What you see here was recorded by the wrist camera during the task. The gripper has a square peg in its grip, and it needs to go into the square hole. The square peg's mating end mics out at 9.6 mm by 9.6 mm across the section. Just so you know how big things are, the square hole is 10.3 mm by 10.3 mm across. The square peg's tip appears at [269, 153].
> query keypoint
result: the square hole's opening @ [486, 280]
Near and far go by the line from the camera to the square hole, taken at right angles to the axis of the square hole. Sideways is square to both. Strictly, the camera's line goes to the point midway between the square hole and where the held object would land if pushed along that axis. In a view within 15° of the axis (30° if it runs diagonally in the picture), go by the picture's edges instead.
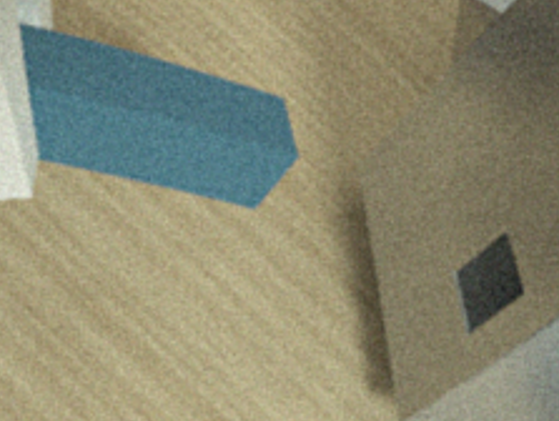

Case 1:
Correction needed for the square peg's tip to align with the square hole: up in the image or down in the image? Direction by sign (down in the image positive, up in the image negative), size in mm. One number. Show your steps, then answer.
Tip at [269, 153], square hole at [486, 280]
Gap along the axis ≈ 33.2 mm
Pushed straight in, it lands at [481, 242]
Its miss has a component of 33.6 px up in the image
Scale that way ≈ 7.43 px/mm
Offset = 33.6 / 7.43 = 4.5 mm
So: 4.5
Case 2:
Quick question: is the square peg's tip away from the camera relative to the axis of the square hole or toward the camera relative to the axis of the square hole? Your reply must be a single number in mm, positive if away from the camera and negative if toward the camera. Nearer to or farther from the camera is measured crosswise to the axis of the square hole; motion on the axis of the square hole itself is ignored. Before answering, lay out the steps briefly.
Tip at [269, 153], square hole at [486, 280]
Gap along the axis ≈ 33.2 mm
Pushed straight in, it lands at [481, 242]
Its miss has a component of 19.4 px away from the camera
Scale that way ≈ 4.77 px/mm
Offset = 19.4 / 4.77 = 4.1 mm
So: 4.1
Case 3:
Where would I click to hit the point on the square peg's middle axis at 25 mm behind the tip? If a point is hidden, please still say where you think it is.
[59, 98]
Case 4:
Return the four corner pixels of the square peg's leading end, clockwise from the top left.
[283, 97], [299, 156], [255, 209], [243, 150]
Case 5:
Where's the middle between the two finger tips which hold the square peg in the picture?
[20, 126]
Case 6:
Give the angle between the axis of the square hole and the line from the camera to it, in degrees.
50 degrees
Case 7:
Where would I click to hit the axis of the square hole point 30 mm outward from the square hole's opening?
[293, 204]
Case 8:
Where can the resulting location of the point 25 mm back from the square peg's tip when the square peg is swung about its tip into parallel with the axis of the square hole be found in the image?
[61, 82]
